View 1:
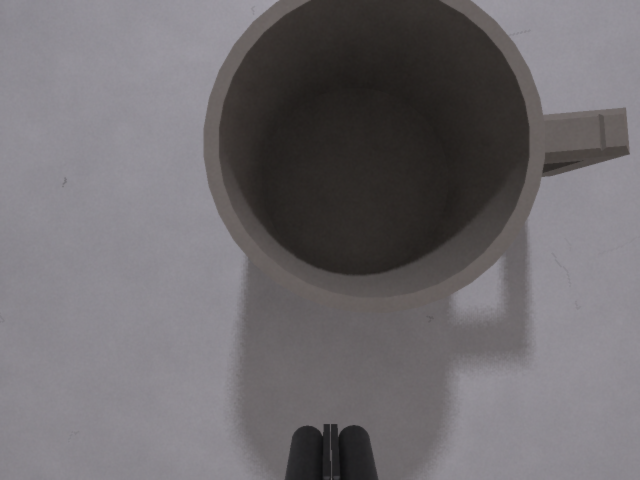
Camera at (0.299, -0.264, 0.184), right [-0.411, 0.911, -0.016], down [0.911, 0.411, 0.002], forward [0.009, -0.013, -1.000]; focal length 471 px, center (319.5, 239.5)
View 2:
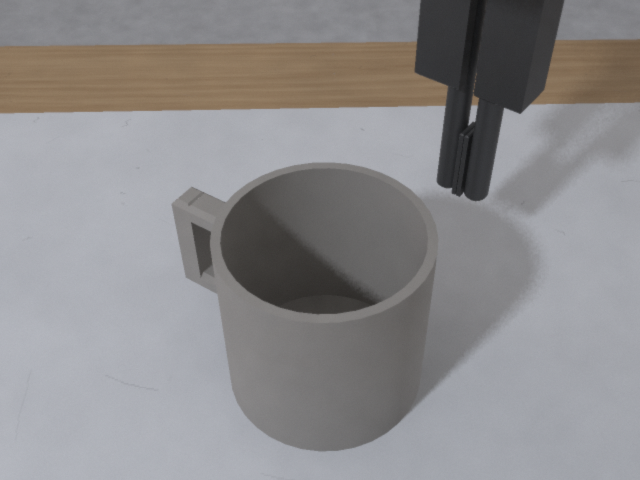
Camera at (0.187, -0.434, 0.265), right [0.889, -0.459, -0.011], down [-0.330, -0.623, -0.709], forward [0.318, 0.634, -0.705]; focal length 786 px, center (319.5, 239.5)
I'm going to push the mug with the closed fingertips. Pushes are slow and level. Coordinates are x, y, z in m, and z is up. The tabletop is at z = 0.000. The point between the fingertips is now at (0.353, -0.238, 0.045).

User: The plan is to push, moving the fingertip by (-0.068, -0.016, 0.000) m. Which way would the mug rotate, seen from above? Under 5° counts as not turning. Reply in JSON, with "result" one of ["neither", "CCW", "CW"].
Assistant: {"result": "neither"}

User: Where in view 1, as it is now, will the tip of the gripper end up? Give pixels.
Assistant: (378, 207)

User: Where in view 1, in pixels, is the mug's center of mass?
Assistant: (378, 168)

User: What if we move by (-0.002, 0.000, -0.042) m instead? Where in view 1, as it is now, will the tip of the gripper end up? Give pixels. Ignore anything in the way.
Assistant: (333, 388)

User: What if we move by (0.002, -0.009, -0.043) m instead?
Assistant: (306, 388)
